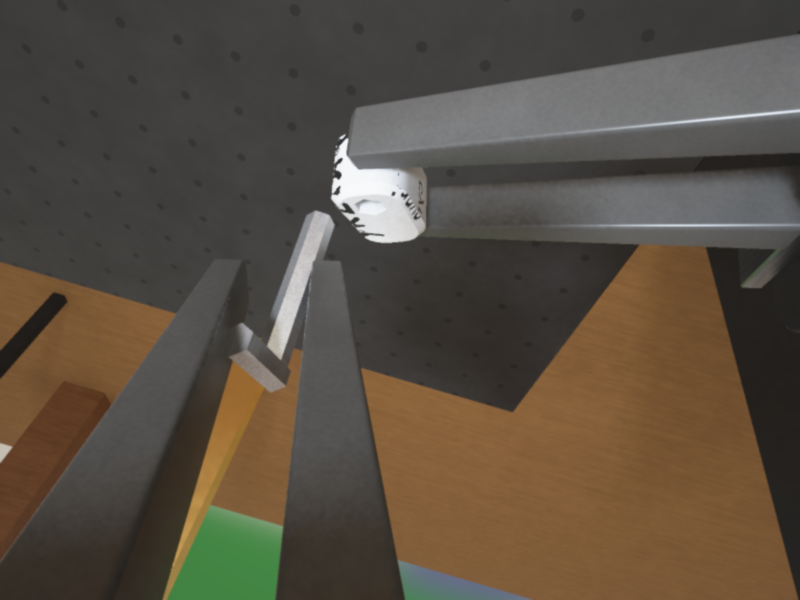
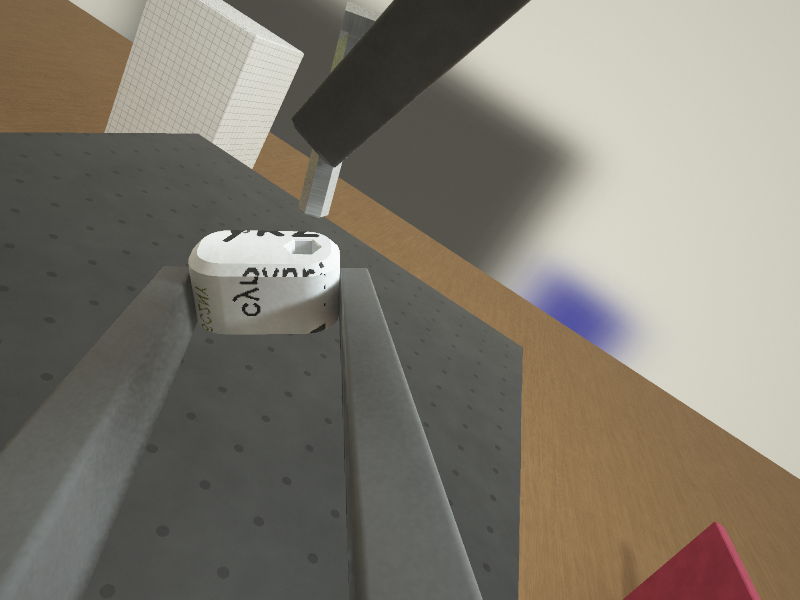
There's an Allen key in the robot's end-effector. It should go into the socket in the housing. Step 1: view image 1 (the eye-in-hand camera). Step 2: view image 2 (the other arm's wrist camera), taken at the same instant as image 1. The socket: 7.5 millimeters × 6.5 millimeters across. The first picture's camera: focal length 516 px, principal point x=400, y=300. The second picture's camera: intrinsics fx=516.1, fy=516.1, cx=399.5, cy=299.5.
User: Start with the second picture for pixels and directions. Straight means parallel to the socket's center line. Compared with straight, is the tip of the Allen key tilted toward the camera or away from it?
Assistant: The tip is tilted 5.0° toward the camera.
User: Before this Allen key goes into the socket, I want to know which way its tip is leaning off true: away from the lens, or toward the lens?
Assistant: Toward the lens
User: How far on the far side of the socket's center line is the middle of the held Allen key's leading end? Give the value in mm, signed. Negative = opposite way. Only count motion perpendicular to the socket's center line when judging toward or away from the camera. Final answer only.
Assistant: 11.5
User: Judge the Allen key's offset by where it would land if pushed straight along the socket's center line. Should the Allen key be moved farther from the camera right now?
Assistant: No
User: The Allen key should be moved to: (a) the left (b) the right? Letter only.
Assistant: a
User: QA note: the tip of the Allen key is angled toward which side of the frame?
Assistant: Left
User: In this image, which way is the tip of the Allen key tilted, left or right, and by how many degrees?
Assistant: Left, 14.4 degrees
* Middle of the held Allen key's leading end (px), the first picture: x=321, y=218
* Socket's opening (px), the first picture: x=369, y=207
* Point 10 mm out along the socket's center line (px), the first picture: x=367, y=245
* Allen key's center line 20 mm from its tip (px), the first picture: x=296, y=288
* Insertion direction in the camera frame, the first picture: [0.04, -0.96, 0.29]
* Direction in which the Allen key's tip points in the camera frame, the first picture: [0.20, -0.86, 0.48]
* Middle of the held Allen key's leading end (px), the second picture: x=312, y=212
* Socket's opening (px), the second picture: x=302, y=246
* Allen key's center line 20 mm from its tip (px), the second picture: x=334, y=125
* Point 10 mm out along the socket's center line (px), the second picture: x=301, y=202
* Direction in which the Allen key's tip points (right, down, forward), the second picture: [-0.30, 0.86, 0.41]
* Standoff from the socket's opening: 2.7 mm
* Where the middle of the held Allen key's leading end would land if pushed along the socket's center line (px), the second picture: x=313, y=223
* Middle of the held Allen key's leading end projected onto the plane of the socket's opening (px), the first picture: x=322, y=208
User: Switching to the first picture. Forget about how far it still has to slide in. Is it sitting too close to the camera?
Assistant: No
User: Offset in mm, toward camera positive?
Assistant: -3.1 mm
